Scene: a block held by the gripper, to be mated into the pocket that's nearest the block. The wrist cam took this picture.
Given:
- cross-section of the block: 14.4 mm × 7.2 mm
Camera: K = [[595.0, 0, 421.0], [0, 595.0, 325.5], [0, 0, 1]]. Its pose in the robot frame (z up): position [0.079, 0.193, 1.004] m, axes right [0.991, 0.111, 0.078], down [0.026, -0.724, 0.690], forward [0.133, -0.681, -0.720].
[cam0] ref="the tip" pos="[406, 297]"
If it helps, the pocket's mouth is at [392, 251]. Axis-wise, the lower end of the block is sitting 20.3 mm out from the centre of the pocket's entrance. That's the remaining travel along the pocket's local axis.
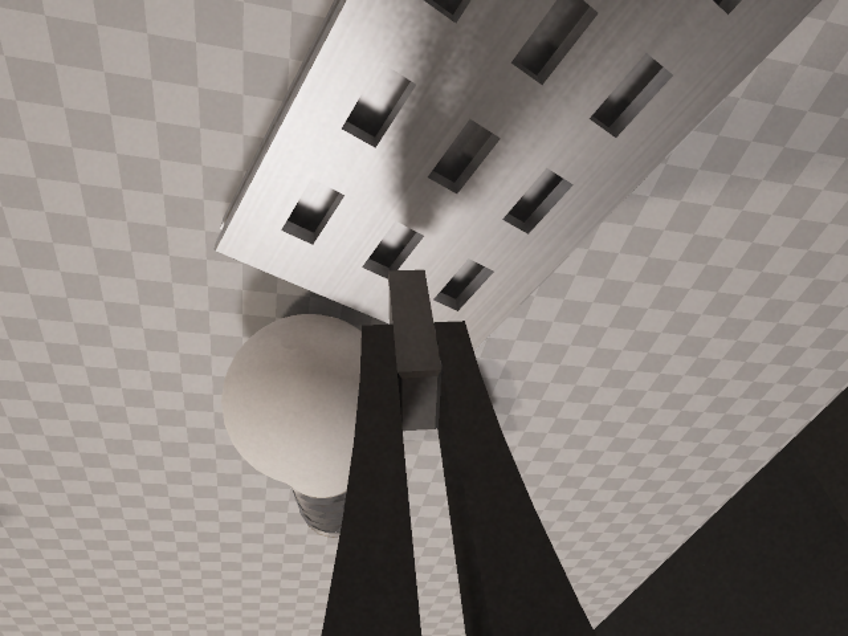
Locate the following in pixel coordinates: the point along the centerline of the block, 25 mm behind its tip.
[416, 385]
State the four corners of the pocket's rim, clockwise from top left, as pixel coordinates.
[395, 220], [424, 235], [389, 280], [361, 267]
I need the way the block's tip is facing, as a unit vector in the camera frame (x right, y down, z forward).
[-0.09, -0.65, 0.76]
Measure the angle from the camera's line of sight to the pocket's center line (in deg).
37 deg
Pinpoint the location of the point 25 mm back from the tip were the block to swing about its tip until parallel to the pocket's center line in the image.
[414, 391]
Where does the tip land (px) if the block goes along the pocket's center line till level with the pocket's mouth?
[400, 239]
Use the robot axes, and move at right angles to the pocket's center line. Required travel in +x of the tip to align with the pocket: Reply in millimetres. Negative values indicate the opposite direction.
-1.6
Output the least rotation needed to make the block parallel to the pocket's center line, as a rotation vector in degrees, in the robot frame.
[3, 0, 0]
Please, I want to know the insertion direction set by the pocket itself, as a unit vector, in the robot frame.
[0.00, 0.00, -1.00]
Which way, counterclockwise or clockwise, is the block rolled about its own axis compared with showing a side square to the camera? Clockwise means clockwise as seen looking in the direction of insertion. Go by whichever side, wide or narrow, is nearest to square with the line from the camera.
Clockwise
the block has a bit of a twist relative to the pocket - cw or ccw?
ccw
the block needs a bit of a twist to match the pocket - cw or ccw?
cw
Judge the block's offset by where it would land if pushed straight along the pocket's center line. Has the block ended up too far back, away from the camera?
No
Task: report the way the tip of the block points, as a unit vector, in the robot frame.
[-0.01, -0.06, -1.00]
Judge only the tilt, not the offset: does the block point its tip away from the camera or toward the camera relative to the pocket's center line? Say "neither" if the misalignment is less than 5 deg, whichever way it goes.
neither
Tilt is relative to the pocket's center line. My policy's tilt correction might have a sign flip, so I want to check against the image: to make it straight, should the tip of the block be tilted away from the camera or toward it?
The tip should be tilted toward the camera.
